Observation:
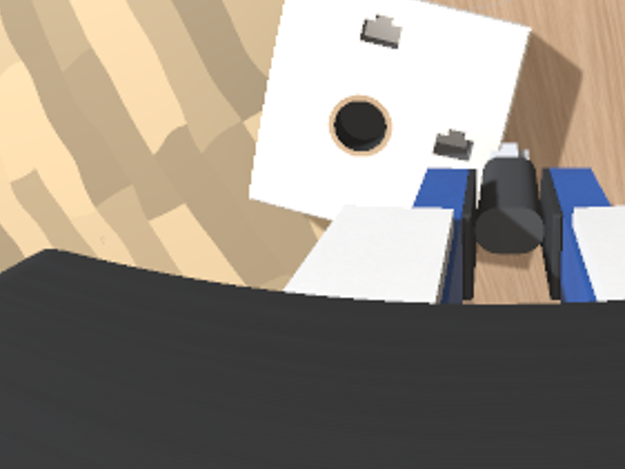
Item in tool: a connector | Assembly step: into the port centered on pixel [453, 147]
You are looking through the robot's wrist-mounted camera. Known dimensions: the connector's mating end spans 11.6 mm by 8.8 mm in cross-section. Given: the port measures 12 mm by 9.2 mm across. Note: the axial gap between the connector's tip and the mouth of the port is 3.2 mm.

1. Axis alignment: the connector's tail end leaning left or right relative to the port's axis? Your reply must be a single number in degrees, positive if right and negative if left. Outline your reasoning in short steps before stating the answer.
Tip at (509, 160)
50 mm back along its center line: (509, 220)
If it were straight, that would be at (539, 224)
The difference has a component of 27.1 px left
At about 4.3 px/mm, that's 27.1 / 4.3 = 6.3 mm
Its tail end leans asin(6.3 / 50) = 7° that way, so its tip points right
So: -7
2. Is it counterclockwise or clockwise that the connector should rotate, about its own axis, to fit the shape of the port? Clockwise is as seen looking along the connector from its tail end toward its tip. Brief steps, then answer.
Across its tip, its midline runs from (490, 160) to (527, 160)
Matched to the port, that would run from (491, 156) to (527, 164)
So it's rolled about 14° counterclockwise
So: Clockwise
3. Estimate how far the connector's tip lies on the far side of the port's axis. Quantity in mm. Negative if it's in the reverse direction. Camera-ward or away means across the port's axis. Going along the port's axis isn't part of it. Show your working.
Tip at (509, 160), port at (453, 147)
Gap along the axis ≈ 3.2 mm
Pushed straight in, it lands at (507, 157)
Its miss has a component of 25.5 px away from the camera
Scale that way ≈ 2.98 px/mm
Offset = 25.5 / 2.98 = 8.6 mm
So: +8.6
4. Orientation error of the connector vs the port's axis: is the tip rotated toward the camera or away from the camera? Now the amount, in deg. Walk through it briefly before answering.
If it were straight, the connector would be seen about 20° from end-on
It's seen about 17° from end-on
Its tail end leans 20 - 17 = 3° toward the camera, so its tip points away from the camera
So: Away, 3°
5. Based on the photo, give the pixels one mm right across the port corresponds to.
3.2
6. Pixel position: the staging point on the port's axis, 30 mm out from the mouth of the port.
(459, 179)
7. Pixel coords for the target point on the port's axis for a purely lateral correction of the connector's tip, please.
(453, 150)
